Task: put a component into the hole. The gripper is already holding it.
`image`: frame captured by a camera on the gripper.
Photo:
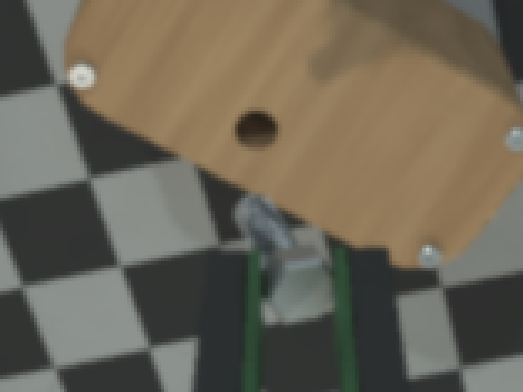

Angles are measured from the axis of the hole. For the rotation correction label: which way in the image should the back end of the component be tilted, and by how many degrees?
Left, 19°
